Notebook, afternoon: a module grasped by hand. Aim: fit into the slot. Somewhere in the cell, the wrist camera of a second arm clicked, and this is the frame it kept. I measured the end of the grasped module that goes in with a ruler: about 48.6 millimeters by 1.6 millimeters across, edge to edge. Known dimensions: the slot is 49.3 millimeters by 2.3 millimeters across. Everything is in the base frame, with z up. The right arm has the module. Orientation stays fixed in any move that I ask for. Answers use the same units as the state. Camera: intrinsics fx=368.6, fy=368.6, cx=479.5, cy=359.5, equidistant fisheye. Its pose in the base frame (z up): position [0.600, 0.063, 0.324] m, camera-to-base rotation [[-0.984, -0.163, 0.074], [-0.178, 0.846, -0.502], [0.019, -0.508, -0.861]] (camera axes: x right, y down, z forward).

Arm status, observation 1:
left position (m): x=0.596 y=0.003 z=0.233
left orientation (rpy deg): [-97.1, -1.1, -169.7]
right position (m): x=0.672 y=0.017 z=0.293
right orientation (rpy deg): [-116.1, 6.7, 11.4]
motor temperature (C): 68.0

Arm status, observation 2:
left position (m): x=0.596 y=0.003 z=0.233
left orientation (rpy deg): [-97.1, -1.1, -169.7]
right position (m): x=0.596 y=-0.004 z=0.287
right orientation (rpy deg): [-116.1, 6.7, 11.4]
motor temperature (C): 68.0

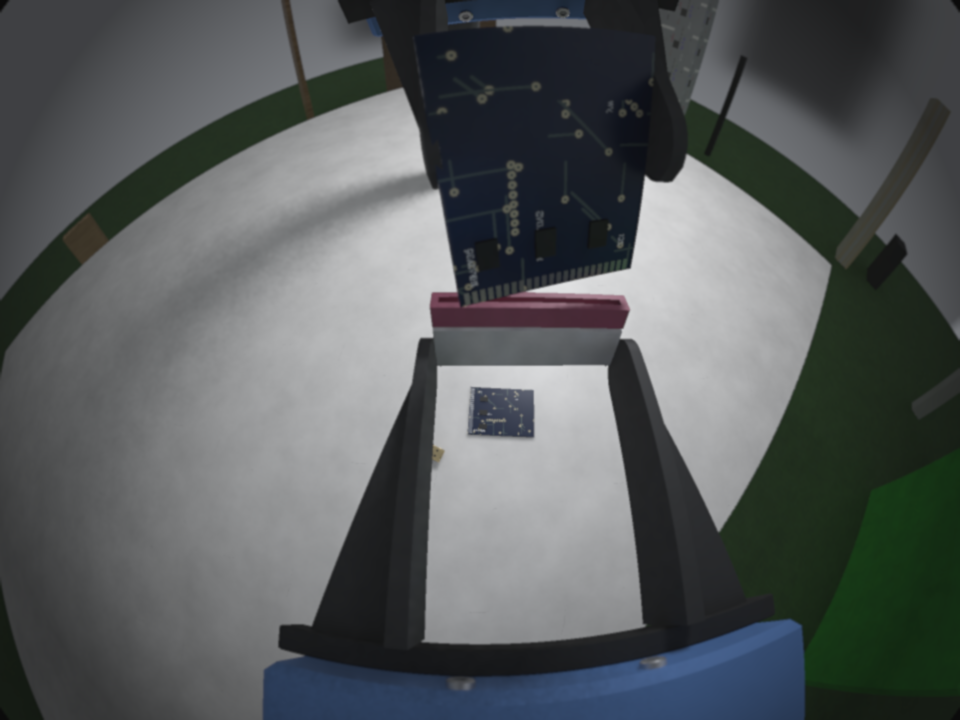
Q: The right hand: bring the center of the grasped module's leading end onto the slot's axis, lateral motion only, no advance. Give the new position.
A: x=0.600 y=-0.002 z=0.287
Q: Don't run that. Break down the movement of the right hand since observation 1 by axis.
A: x=-0.076 y=-0.021 z=-0.006
